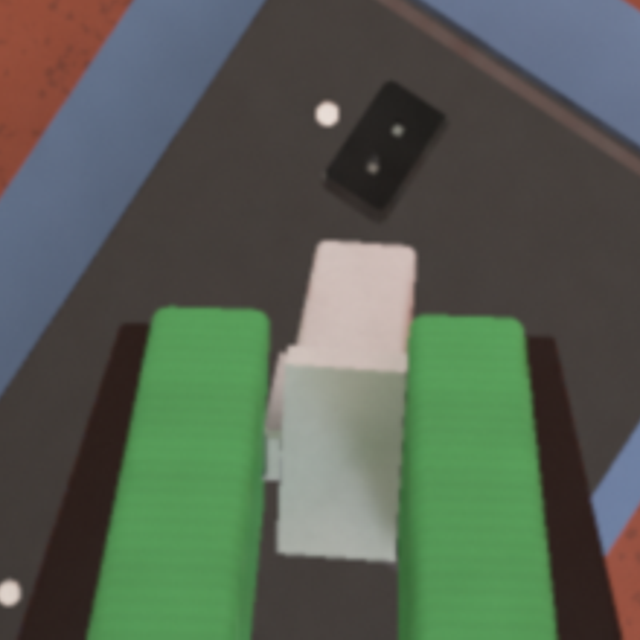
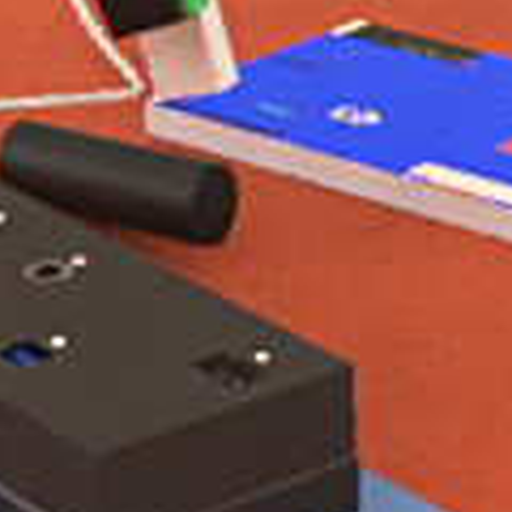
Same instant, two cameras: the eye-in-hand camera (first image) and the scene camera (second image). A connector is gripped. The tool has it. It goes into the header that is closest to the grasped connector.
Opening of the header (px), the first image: (384, 151)
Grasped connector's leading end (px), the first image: (363, 317)
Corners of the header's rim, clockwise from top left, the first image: (388, 76), (452, 119), (381, 227), (316, 184)
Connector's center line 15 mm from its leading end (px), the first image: (343, 445)
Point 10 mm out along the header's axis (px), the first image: (383, 170)
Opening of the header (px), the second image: (229, 369)
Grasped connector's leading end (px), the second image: (198, 91)
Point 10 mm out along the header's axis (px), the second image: (227, 313)
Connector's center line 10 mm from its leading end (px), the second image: (180, 28)
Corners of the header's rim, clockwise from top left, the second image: (189, 364), (225, 351), (270, 375), (233, 388)
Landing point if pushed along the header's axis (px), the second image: (210, 364)
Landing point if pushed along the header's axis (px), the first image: (374, 191)
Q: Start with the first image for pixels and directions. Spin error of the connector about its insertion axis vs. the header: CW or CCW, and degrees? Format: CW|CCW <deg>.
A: CCW 30.3
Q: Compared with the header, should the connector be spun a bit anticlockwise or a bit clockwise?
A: clockwise
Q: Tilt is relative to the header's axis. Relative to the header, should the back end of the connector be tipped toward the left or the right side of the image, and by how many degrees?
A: Toward the right side, 3.2 degrees
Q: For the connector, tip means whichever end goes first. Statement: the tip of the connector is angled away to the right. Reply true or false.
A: true
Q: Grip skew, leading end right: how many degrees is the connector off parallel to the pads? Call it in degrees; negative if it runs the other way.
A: 3.8
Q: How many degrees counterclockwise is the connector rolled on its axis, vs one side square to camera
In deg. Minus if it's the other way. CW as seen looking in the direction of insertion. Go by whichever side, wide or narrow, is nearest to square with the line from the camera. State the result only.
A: 5.0
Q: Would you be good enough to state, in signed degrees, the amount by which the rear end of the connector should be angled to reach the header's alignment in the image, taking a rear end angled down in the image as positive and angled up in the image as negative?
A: -16.0°
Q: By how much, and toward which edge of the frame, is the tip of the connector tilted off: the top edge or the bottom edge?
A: 16.0° toward the top edge
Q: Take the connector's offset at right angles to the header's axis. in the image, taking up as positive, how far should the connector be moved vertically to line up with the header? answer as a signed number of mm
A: +3.6 mm
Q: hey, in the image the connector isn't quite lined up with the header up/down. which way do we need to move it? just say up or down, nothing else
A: up
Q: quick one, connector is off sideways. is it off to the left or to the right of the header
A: to the left
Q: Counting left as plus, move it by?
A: -1.0 mm
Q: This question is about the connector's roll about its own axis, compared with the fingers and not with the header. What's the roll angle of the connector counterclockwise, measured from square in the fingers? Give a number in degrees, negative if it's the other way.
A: -0.1
